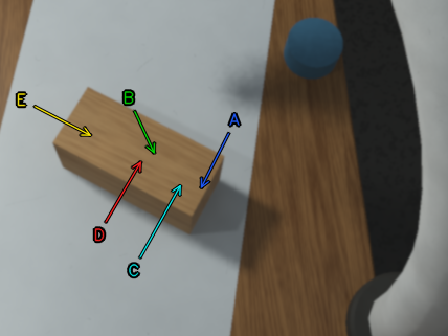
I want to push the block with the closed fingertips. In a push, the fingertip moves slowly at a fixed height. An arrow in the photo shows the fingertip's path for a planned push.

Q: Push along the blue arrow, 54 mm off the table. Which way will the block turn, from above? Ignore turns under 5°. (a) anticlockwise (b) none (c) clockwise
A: c

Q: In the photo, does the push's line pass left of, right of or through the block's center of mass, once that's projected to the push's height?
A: Right of it
